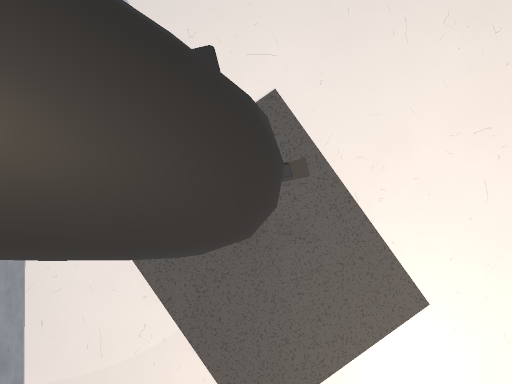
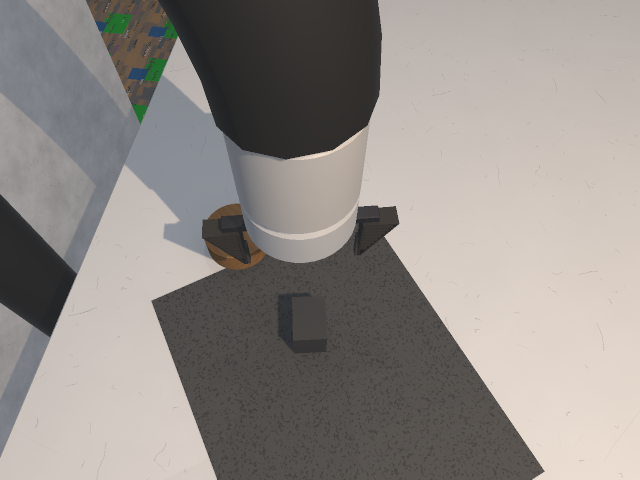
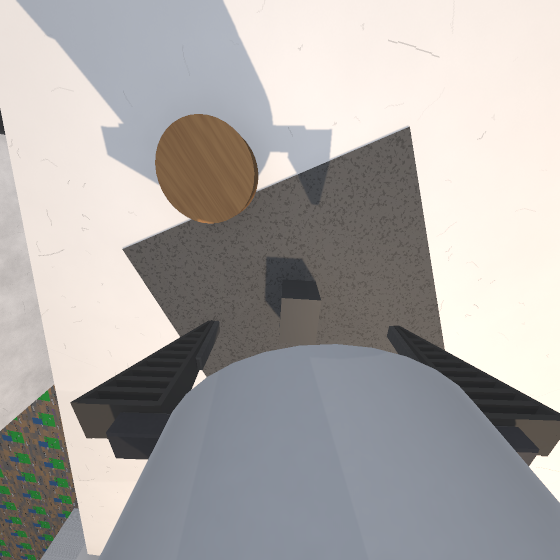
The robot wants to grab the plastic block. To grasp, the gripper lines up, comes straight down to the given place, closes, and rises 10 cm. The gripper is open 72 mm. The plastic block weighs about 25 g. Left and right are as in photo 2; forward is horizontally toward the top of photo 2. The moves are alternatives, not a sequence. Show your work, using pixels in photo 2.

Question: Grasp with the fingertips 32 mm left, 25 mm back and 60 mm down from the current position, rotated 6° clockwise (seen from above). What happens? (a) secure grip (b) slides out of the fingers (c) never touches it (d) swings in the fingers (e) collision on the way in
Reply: Open fingertips: (216, 320) and (309, 322)
Their height above the table: 18 mm
Way in: a finger hits the plastic block at (311, 313).
Answer: e

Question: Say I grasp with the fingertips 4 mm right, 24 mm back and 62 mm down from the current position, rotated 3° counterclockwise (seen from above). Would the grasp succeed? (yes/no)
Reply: Open fingertips: (263, 326) and (354, 314)
Their height above the table: 16 mm
Way in: clear.
The fingers overlap it by 15 mm from their tips.
Width at the pads: 25 mm
Once gripped, the pads press on it about 5° from head-on.
Weight: about 25 g
Center of mass: (309, 324), 3 mm horizontally from the middle of where it's gripped
The pads can hold that.
Answer: yes

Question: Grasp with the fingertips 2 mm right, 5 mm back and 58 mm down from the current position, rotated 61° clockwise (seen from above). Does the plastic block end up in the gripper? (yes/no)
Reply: Open fingertips: (282, 263) and (332, 331)
Their height above the table: 20 mm
Way in: clear.
The fingers overlap it by 11 mm from their tips.
They meet a corner or a slope.
That's too steep for friction to hold.
Answer: no

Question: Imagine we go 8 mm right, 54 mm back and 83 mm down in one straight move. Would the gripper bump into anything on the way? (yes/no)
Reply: Path of the gripper's tip: (302, 256) to (313, 366)
Height above the table: 78 mm to -5 mm
After 94 mm, a finger hits the table at (360, 359).
Answer: yes

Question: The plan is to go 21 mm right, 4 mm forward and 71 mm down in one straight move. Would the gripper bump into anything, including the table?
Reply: Path of the gripper's tip: (302, 256) to (329, 292)
Height above the table: 78 mm to 8 mm
Nothing is in the way.
Answer: No
